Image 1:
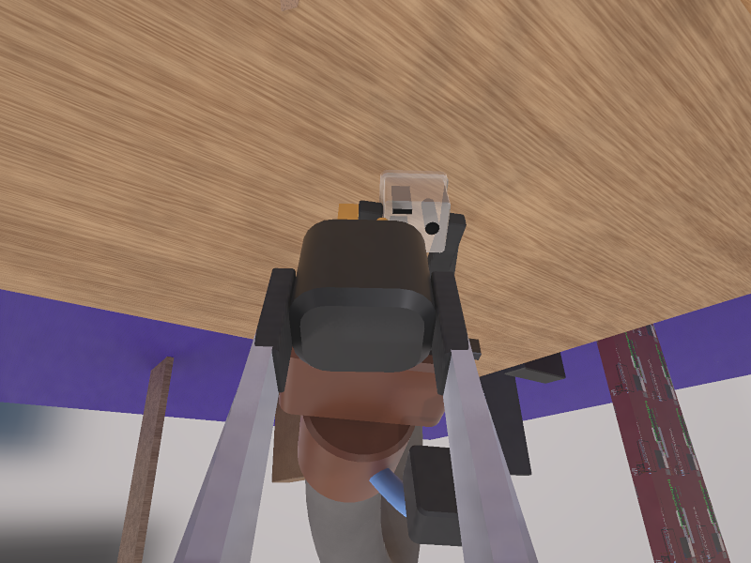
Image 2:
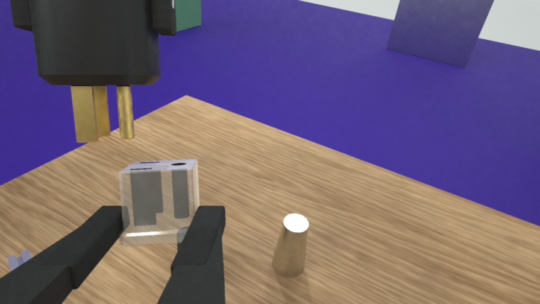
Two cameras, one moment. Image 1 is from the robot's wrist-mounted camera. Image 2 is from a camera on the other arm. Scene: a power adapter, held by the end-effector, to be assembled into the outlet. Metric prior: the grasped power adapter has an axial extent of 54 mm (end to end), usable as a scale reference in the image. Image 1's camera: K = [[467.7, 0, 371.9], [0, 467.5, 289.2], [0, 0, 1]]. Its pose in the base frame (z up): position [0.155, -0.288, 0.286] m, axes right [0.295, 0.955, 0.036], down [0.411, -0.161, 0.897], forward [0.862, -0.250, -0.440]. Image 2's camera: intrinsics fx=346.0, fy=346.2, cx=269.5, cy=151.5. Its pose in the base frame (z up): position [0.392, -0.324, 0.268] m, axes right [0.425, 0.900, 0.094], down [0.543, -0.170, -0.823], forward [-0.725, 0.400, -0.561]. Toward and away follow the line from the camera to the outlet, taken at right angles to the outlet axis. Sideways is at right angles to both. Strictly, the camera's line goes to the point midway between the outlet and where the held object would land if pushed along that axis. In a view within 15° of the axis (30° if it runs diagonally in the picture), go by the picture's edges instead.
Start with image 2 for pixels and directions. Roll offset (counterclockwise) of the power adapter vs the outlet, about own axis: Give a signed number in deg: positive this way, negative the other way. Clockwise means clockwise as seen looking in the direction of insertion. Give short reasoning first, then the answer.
Across its leading end, its midline runs from [85, 139] to [134, 138]
Matched to the outlet, that would run from [85, 139] to [134, 138]
So it's rolled about 0°
So: 0
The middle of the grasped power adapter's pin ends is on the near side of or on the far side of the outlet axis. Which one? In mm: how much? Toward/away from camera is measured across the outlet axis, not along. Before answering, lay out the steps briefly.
Image 2: leading end at [110, 139], outlet at [161, 164]
Image 1: leading end at [364, 222], outlet at [415, 228]
Let g be the gap along the axis, d the offset away from image 2's camera, and s the offset to the right in image 2
s ≈ -15.8 mm
In image 2 it looks 10.3 mm out along the axis: 0.99 g + 0.16 d + 0.01 s = 10.3
In image 1 it looks -4.1 mm out along the axis: 0.5 g - 0.87 d - 0.05 s = -4.1
Solving: g = 8.8 mm, d = 10.7 mm
So: 10.7 mm to the far side
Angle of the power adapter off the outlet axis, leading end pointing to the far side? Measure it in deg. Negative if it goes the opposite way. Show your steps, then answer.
If it were straight, the power adapter would be seen about 85° from end-on
It's seen about 82° from end-on
Its back end leans 85 - 82 = 3° to the near side, so its leading end points to the far side
So: 3
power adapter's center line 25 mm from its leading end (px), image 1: [363, 268]
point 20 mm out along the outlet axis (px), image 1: [419, 259]
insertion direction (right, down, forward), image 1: [0.01, -0.60, 0.80]
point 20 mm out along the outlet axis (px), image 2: [157, 106]
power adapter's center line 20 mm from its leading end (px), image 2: [104, 80]
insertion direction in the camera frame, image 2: [0.02, 0.99, 0.14]
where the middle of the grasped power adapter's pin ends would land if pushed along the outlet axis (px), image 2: [112, 163]
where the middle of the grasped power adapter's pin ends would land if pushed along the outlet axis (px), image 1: [365, 210]
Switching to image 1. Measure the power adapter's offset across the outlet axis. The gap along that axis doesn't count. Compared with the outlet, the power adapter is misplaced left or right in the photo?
Left
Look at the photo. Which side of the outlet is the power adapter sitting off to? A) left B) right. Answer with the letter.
A
